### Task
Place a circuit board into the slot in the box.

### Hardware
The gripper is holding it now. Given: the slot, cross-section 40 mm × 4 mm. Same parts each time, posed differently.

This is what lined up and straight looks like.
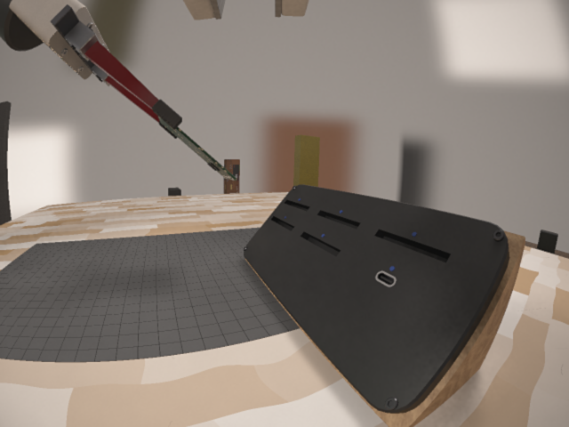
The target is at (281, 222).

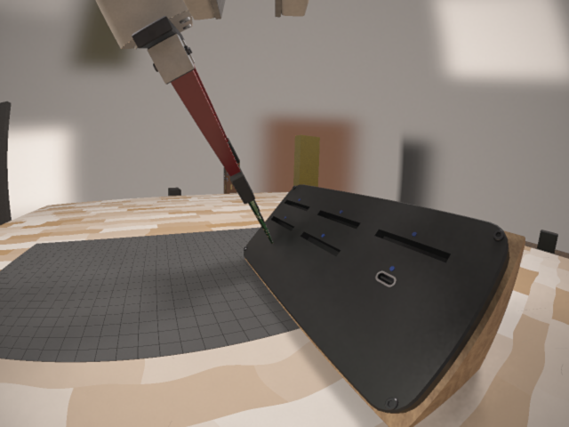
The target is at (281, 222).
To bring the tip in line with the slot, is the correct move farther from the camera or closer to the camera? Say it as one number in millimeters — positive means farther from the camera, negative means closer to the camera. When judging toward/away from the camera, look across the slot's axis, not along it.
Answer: -5.4
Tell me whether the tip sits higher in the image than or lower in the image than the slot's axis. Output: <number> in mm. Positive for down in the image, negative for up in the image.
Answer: 10.1
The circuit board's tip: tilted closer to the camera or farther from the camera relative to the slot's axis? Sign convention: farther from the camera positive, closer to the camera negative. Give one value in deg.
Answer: 21
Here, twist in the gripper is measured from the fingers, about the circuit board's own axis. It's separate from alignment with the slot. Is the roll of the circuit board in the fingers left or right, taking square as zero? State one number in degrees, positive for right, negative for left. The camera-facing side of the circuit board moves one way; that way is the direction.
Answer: 0
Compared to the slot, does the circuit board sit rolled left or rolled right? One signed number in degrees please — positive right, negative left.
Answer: -18
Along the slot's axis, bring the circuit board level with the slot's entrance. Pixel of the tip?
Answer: (270, 231)
